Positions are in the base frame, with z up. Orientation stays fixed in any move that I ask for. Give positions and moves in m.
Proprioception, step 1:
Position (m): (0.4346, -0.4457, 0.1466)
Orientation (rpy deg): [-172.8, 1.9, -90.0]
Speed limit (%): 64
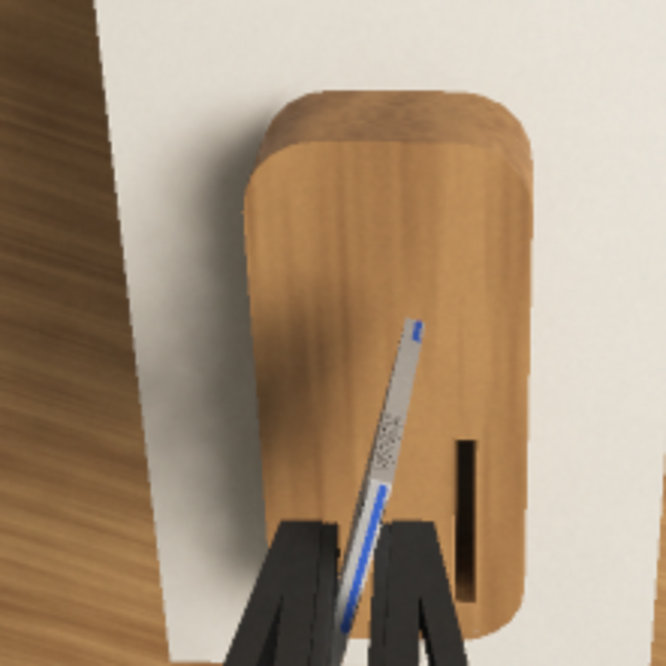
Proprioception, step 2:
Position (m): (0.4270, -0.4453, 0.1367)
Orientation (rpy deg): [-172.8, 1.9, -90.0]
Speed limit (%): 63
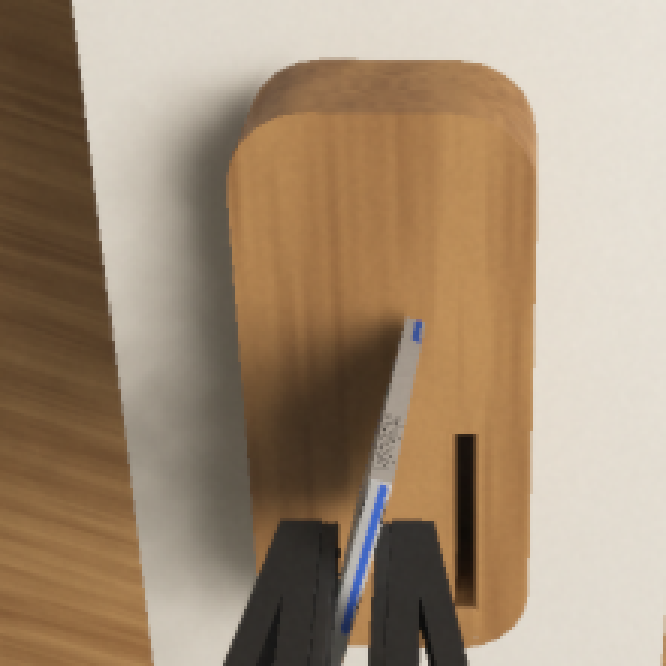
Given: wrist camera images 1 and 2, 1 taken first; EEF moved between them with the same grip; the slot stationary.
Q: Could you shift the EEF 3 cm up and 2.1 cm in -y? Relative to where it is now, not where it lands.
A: (0.0000, -0.0210, 0.0300)
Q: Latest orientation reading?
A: [-172.8, 1.9, -90.0]
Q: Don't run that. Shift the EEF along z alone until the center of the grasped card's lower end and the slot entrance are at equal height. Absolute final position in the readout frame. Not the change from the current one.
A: (0.4270, -0.4453, 0.1346)
